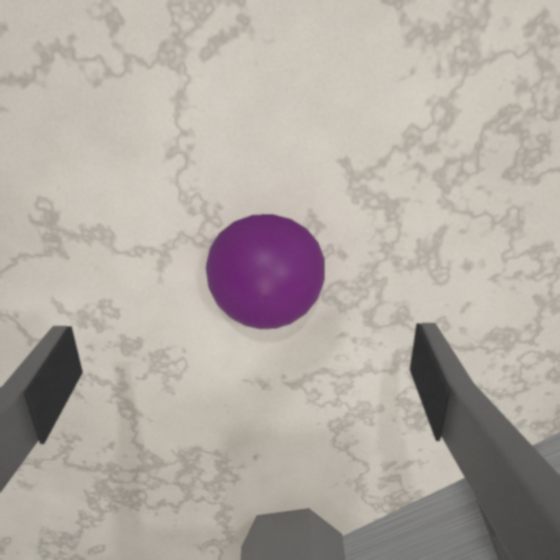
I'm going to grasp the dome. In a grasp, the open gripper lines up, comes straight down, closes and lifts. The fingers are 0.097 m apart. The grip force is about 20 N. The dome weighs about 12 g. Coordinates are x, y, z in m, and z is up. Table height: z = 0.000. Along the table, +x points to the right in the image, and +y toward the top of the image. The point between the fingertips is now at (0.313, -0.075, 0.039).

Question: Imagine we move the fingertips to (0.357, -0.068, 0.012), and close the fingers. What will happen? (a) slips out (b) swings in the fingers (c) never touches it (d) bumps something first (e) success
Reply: d

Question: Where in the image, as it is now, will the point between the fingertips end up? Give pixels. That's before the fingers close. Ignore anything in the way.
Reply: (384, 283)

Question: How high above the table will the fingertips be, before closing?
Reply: 0.012 m
